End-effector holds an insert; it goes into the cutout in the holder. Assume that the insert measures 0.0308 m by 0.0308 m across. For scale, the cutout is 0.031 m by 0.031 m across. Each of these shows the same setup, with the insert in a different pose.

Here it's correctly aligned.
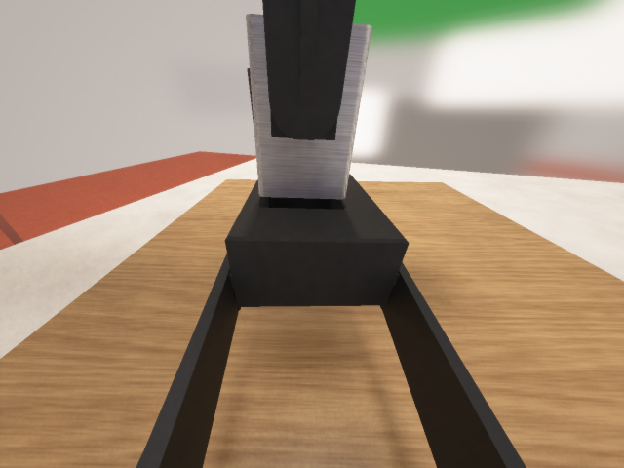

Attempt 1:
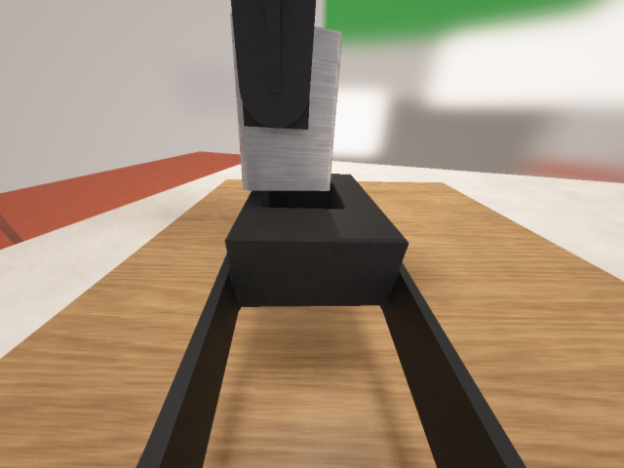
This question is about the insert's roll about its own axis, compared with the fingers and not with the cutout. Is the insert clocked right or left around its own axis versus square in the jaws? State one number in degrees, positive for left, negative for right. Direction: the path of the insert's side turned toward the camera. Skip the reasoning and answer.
-12

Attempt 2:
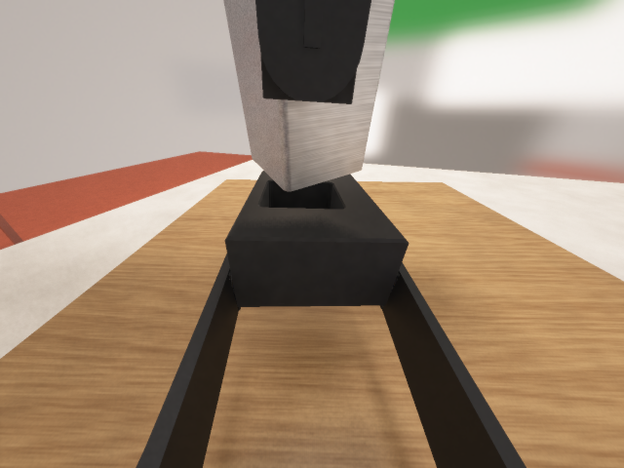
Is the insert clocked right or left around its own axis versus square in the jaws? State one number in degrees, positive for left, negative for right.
-27

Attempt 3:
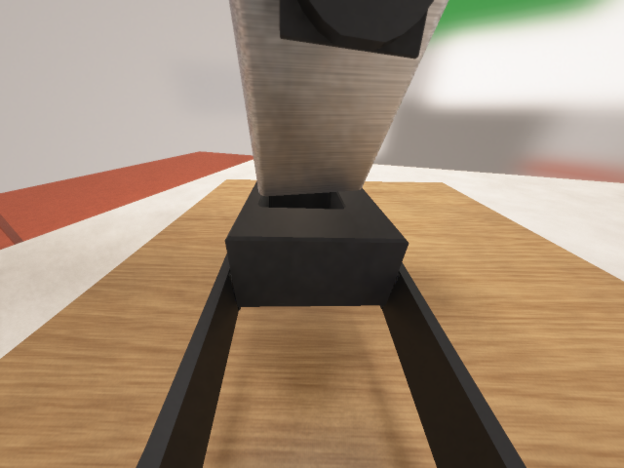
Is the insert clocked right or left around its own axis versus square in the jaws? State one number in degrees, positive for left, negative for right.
1
